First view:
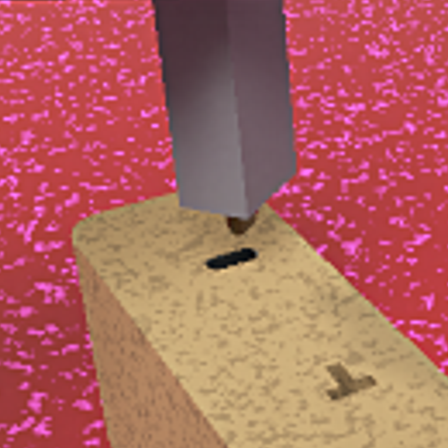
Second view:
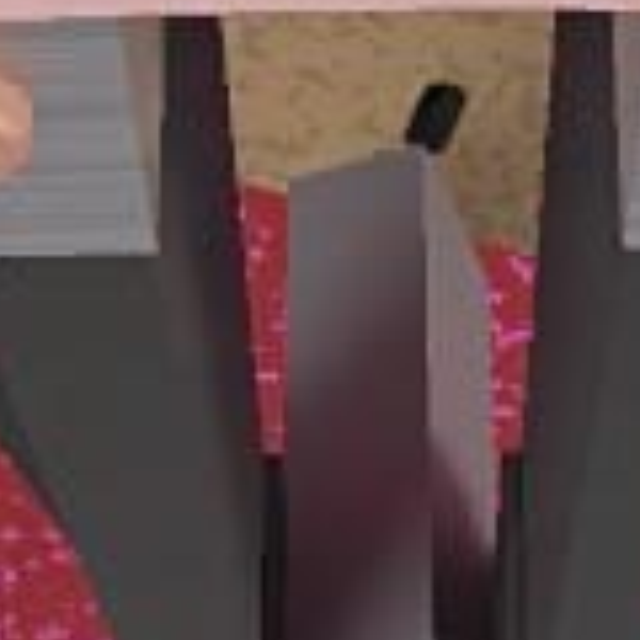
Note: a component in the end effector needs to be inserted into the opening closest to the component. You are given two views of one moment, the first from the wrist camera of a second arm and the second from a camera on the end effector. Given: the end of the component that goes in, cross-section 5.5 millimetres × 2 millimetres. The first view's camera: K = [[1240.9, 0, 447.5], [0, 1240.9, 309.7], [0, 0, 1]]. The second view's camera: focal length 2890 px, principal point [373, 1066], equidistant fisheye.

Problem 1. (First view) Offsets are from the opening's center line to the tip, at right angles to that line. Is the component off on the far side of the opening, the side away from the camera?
No

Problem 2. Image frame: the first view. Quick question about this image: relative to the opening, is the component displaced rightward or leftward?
It's displaced rightward.

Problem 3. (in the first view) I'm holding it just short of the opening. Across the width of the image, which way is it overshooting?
To the right.

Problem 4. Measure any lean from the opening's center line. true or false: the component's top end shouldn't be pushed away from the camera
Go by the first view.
true

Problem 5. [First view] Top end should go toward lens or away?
toward

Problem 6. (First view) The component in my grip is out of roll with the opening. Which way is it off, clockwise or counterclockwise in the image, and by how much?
Counterclockwise, by 37.2°.

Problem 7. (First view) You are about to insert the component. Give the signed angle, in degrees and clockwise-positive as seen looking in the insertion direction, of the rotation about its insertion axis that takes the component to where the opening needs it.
+37.2°

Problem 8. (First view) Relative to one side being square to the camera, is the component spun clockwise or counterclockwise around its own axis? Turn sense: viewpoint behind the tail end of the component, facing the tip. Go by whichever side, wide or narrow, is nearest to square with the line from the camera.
clockwise
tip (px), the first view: [243, 227]
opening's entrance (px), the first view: [232, 258]
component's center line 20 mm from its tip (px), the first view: [226, 62]
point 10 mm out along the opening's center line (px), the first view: [224, 184]
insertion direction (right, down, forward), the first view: [-0.01, 0.83, 0.56]
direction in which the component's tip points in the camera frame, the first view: [0.00, 0.84, 0.54]
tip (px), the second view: [389, 174]
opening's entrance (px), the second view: [434, 119]
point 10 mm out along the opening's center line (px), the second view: [432, 227]
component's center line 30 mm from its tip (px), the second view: [393, 547]
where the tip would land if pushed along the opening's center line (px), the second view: [391, 117]
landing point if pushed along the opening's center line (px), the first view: [247, 267]
